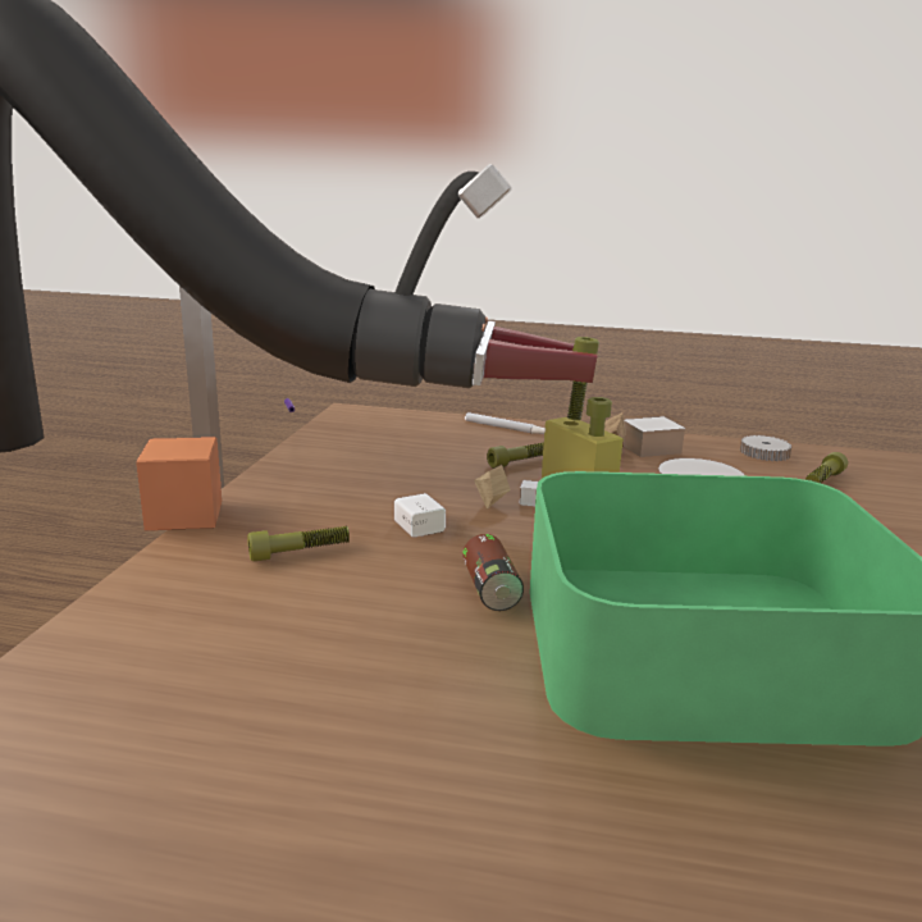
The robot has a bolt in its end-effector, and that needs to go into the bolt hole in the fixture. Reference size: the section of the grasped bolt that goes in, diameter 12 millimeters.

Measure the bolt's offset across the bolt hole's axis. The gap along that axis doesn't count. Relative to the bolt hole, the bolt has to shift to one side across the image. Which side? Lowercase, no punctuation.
left

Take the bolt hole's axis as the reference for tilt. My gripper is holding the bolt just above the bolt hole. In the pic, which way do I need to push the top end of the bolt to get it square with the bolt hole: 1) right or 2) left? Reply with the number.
2

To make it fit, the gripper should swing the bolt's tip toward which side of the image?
Right
